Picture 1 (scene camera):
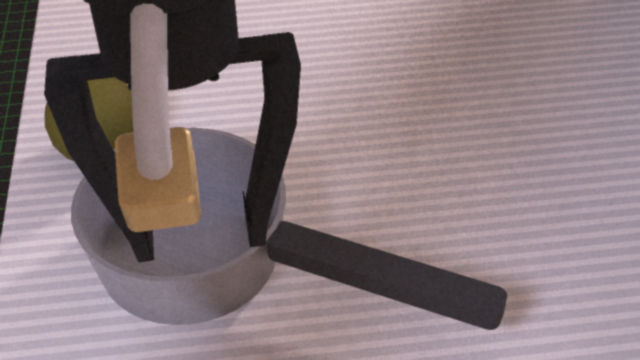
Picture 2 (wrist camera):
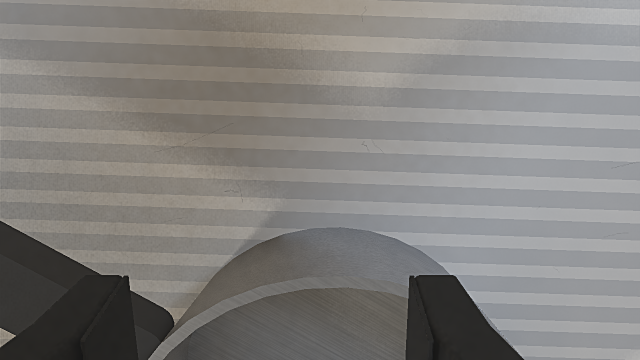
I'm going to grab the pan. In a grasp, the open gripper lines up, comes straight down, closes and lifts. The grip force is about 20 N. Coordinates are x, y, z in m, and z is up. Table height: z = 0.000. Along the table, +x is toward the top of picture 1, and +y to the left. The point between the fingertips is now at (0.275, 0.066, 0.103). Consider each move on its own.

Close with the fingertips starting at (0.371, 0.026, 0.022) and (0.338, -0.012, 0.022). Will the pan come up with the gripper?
No

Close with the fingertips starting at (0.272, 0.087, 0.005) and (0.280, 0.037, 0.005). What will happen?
The fingers miss it, and close on air.
